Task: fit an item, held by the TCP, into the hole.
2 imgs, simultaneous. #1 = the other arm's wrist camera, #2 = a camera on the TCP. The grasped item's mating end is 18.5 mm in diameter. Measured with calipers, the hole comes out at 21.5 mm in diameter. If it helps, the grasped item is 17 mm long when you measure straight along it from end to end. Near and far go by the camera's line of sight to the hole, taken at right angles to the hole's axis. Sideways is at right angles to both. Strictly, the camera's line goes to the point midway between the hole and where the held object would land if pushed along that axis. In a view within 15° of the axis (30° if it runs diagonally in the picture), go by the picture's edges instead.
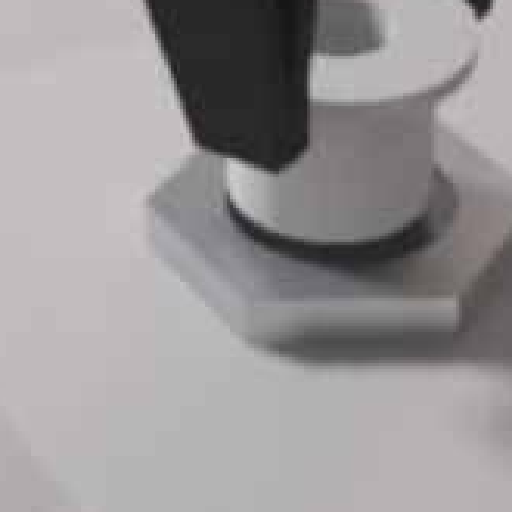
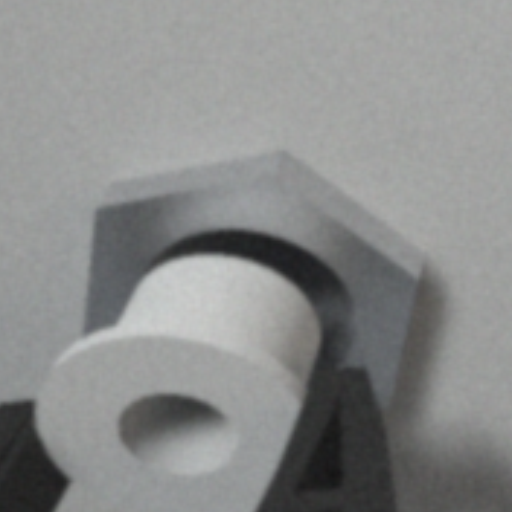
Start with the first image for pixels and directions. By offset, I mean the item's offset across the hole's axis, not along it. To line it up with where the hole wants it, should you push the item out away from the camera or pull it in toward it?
Push out

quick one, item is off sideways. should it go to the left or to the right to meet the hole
to the right
